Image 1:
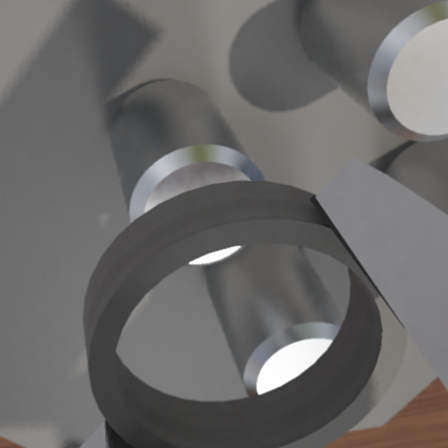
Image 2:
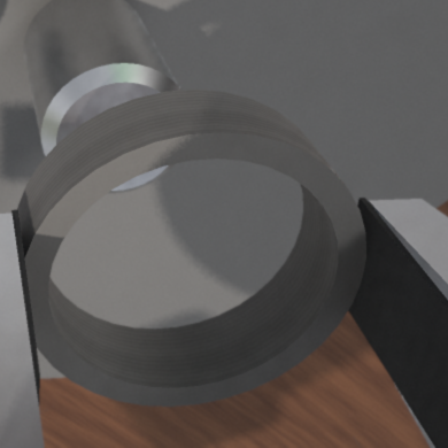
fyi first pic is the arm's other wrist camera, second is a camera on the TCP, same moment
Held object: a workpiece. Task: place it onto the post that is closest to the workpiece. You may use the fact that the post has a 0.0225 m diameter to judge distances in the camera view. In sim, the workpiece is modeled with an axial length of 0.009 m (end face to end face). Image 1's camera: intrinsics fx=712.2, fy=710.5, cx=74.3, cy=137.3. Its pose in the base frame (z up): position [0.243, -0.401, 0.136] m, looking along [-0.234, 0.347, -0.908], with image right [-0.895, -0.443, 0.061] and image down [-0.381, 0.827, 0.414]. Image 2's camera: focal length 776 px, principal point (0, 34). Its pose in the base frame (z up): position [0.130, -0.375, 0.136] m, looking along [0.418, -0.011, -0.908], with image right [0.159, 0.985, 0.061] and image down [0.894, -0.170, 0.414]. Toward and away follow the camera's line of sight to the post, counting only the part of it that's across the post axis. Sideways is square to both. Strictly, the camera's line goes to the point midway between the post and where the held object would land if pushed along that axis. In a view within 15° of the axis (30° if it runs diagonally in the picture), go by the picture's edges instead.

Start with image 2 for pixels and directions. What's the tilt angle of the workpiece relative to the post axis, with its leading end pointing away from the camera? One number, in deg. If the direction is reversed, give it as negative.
0
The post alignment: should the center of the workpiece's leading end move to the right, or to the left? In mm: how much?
Left, 2 mm
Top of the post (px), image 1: (202, 214)
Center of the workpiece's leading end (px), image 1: (228, 308)
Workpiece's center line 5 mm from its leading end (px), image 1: (239, 333)
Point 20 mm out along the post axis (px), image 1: (235, 291)
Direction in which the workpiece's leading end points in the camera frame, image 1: [-0.06, -0.41, 0.91]
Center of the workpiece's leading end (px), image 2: (171, 228)
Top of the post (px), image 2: (119, 138)
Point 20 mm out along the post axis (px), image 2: (151, 225)
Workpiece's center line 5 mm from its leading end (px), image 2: (183, 256)
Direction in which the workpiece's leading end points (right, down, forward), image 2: [-0.06, -0.41, 0.91]
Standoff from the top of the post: 21 mm
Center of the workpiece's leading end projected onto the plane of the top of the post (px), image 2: (134, 136)
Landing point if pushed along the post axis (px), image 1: (194, 225)
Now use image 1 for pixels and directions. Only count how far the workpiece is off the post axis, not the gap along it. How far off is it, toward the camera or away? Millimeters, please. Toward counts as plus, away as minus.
-1 mm
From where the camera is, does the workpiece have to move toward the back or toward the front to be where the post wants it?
front
